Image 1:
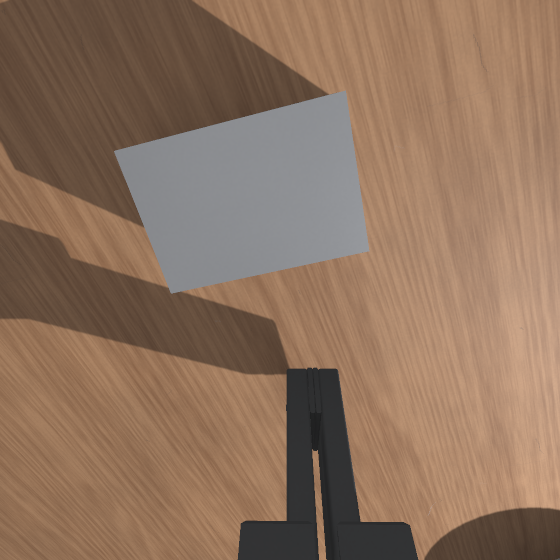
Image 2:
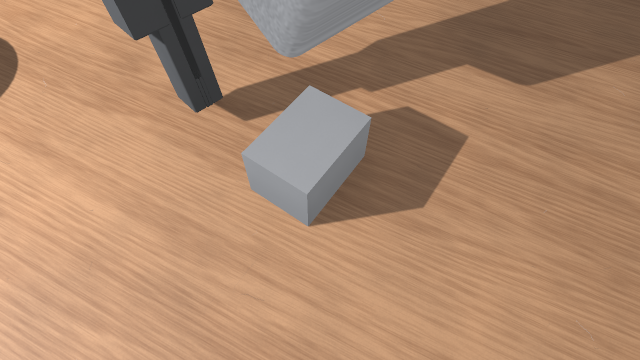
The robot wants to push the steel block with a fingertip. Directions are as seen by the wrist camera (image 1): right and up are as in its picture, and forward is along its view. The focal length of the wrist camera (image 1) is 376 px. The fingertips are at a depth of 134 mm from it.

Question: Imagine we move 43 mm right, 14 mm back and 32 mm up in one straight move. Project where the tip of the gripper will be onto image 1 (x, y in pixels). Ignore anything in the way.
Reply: [449, 301]

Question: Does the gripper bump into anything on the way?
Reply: No

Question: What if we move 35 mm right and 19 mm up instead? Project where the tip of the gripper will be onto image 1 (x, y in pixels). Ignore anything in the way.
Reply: [409, 333]

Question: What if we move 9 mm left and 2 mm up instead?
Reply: [285, 380]

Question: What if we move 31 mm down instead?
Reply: [310, 473]

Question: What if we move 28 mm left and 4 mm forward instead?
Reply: [233, 384]
